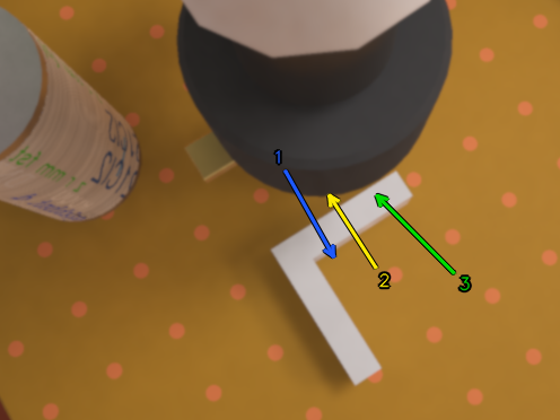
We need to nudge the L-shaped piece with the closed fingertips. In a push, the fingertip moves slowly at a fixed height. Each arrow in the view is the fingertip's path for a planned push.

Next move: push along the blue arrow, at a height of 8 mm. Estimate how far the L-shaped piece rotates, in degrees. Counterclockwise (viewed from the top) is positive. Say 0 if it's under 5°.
0

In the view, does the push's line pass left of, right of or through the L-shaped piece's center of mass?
Through it

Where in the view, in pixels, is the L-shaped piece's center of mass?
(338, 268)

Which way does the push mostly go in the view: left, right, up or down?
down

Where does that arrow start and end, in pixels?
From (285, 171) to (333, 256)
